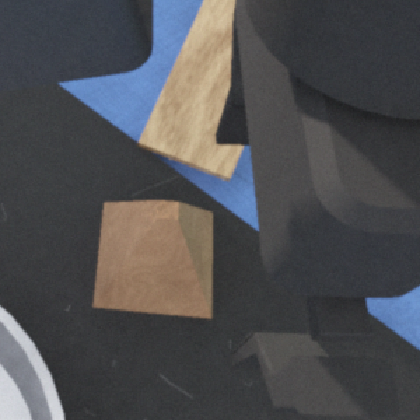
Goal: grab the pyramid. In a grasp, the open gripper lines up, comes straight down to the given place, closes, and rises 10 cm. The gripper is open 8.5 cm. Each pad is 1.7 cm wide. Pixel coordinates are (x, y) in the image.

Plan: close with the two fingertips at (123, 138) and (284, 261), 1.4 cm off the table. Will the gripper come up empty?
Yes
